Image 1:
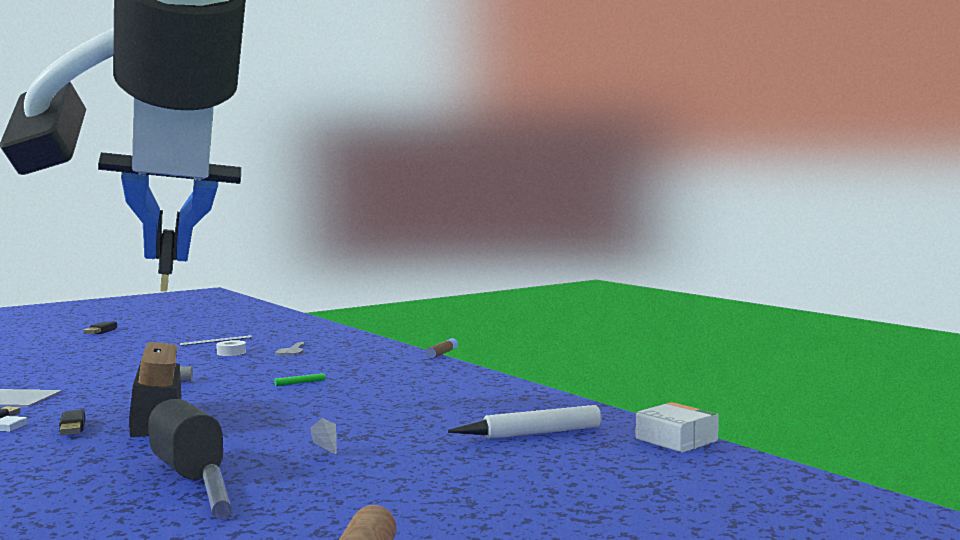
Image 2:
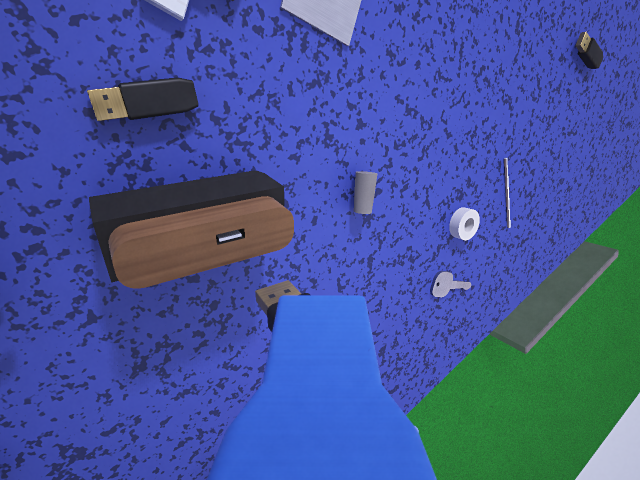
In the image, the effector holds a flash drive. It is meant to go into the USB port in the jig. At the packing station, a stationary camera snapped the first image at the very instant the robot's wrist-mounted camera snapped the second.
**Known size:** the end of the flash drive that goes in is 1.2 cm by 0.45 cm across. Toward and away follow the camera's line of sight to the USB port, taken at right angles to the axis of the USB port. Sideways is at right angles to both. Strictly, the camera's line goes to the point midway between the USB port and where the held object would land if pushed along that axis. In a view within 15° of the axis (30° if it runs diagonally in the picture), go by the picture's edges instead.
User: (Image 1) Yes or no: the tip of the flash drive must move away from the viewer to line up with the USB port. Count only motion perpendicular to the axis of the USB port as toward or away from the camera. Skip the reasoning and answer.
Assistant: Yes
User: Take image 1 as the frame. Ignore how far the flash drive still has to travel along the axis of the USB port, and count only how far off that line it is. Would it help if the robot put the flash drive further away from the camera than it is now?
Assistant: Yes
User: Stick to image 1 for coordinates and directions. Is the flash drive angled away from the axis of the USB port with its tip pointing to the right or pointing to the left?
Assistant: Right
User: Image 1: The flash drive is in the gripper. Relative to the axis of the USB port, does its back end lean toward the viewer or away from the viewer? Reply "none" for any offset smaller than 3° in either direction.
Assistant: none
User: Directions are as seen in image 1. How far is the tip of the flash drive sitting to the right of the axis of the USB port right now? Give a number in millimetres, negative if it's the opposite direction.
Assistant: 0
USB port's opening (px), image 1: (157,350)
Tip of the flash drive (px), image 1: (164,290)
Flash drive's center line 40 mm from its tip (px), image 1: (168,233)
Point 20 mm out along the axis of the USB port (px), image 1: (160,322)
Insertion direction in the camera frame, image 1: [-0.14, 0.99, 0.08]
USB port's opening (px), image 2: (230,236)
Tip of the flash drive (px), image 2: (272,290)
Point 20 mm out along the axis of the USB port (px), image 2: (249,258)
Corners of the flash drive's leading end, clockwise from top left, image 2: (254,290), (288,279), (289,290), (255,301)
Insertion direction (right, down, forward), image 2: [-0.52, -0.42, 0.74]
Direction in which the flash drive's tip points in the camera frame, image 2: [-0.52, -0.39, 0.76]
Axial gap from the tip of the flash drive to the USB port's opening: 43 mm
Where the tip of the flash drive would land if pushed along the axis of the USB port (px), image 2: (228,236)
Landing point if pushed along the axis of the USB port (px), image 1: (157,350)
